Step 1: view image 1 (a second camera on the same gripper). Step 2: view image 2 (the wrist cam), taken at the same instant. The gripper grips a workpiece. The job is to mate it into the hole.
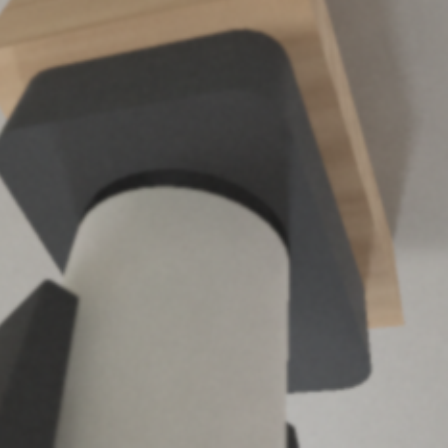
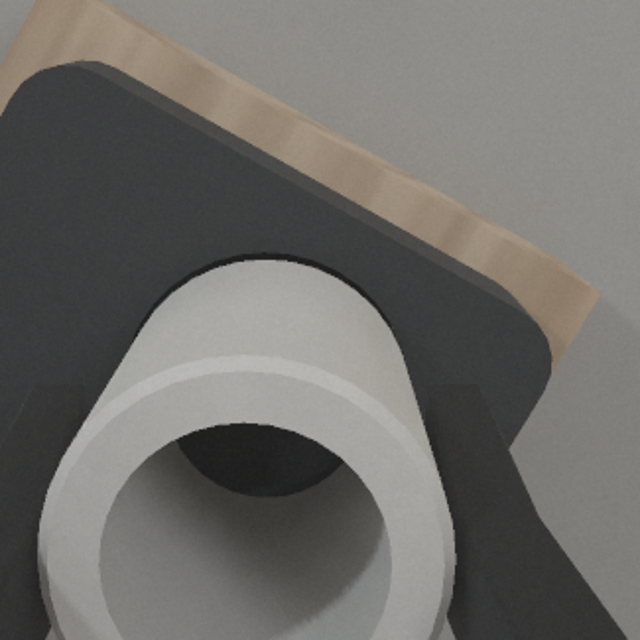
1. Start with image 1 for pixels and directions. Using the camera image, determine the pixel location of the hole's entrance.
(184, 246)
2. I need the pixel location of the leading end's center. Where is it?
(181, 260)
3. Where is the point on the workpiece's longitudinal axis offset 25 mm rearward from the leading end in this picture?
(155, 412)
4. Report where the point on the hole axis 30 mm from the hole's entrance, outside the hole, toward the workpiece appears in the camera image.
(151, 423)
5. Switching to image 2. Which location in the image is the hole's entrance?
(265, 393)
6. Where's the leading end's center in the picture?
(266, 401)
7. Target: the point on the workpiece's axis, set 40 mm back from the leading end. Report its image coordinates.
(249, 531)
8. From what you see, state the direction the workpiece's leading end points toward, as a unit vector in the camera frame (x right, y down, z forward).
[0.02, -0.10, 0.99]
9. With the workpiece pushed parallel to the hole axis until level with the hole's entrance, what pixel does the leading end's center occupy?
(266, 393)
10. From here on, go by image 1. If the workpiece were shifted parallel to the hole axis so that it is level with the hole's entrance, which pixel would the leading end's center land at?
(184, 245)
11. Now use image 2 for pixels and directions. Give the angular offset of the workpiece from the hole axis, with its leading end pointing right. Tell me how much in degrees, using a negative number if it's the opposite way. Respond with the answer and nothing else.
2
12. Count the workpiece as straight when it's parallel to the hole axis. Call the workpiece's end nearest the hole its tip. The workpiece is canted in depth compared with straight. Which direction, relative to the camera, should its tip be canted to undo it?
Toward the camera
